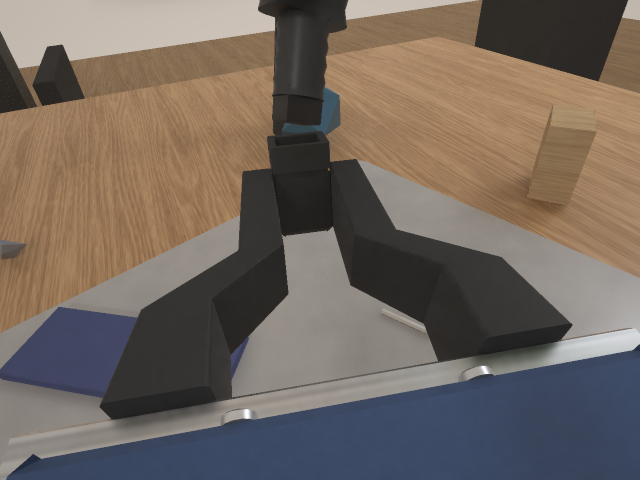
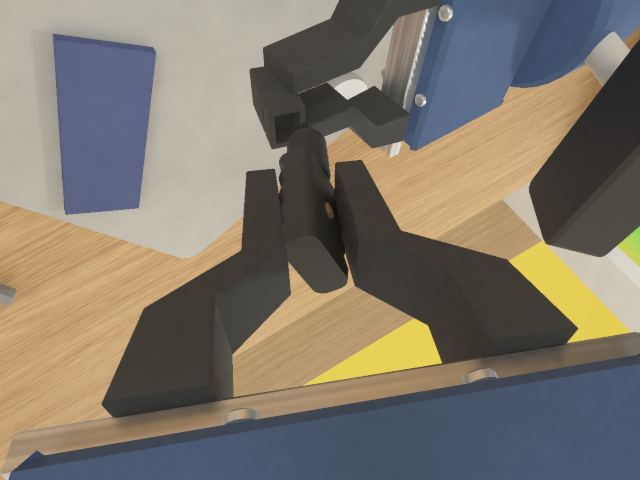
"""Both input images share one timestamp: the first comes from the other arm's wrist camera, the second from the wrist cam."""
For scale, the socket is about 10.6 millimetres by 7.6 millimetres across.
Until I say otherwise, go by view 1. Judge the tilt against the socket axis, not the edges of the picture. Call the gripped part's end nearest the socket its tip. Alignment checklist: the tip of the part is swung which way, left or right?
left
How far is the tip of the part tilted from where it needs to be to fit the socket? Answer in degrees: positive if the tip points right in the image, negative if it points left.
-9°
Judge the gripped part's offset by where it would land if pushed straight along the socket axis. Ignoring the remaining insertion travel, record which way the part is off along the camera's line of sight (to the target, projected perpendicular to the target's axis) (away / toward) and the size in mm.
Toward, 4.3 mm
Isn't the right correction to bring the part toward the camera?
No
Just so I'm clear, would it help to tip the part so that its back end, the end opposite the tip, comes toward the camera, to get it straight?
Yes
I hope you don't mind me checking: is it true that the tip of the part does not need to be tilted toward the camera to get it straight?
Yes
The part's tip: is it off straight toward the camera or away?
Toward, by 17°.
